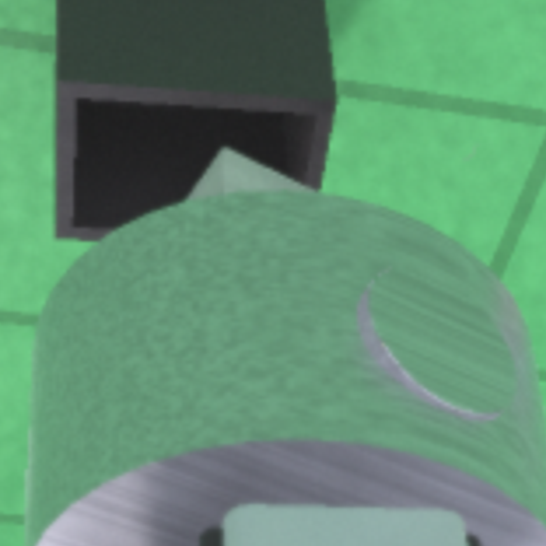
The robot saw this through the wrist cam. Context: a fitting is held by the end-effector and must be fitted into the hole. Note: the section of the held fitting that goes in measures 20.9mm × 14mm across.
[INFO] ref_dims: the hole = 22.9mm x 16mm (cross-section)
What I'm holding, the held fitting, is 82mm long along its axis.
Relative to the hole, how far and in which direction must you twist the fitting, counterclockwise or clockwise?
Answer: Twist it 25° counterclockwise.
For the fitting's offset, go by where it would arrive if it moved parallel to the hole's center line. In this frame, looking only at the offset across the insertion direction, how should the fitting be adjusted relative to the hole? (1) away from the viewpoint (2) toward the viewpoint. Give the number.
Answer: 2
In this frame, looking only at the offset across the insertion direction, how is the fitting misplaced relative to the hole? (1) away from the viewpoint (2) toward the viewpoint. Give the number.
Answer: 1
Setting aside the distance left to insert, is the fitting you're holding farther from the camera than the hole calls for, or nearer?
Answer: Farther
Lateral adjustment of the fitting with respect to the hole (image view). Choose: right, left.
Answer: Left
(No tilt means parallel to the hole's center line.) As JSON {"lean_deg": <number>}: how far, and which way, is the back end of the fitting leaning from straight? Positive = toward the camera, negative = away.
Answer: {"lean_deg": 2}
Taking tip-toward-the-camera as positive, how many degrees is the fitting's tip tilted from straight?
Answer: -2 degrees
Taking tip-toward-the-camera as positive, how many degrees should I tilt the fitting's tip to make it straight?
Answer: 2 degrees
